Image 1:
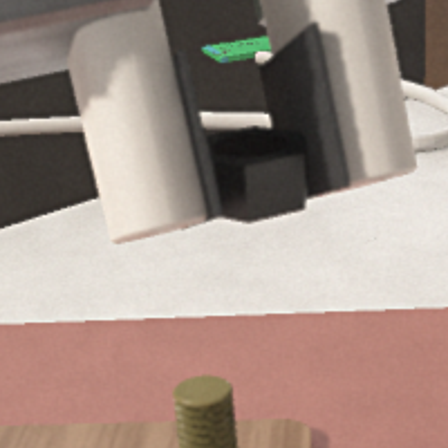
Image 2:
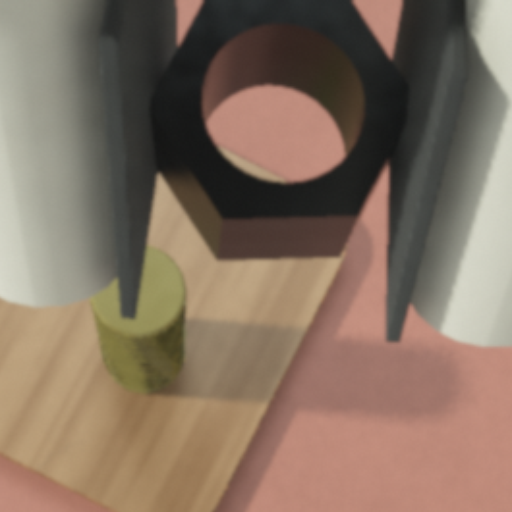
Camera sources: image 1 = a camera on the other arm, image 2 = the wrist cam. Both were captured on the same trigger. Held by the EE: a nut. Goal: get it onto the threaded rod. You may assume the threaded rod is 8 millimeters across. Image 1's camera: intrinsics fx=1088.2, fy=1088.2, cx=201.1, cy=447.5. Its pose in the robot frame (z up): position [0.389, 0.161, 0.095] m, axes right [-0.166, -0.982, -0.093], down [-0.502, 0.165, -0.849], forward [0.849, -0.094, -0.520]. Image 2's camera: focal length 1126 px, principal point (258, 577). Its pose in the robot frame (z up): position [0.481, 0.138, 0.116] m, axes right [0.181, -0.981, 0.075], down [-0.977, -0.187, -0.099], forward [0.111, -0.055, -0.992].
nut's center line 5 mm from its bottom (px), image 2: (280, 118)
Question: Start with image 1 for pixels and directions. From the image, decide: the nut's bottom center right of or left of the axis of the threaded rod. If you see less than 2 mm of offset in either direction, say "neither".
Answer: right
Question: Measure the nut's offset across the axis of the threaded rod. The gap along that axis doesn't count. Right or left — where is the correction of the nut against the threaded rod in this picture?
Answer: Left
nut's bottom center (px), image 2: (272, 156)
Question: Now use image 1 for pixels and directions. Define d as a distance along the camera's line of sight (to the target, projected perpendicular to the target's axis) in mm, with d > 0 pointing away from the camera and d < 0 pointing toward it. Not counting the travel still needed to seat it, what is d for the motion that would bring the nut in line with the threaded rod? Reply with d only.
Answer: -2.9
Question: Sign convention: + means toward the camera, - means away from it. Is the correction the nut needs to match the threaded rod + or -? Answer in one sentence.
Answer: The correction is +.
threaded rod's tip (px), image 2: (137, 289)
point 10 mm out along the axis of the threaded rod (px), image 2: (133, 239)
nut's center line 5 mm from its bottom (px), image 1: (251, 160)
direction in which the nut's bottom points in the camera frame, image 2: [-0.08, 0.06, 0.99]
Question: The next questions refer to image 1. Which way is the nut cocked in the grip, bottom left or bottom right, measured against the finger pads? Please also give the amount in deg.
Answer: left, 3°
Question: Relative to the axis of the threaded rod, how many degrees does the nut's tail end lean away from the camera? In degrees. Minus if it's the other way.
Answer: -2
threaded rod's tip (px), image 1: (202, 388)
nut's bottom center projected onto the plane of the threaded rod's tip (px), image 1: (265, 372)
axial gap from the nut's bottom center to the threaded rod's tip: 23.2 mm
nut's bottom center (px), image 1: (253, 201)
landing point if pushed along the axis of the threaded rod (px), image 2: (247, 292)
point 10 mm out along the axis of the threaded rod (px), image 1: (194, 318)
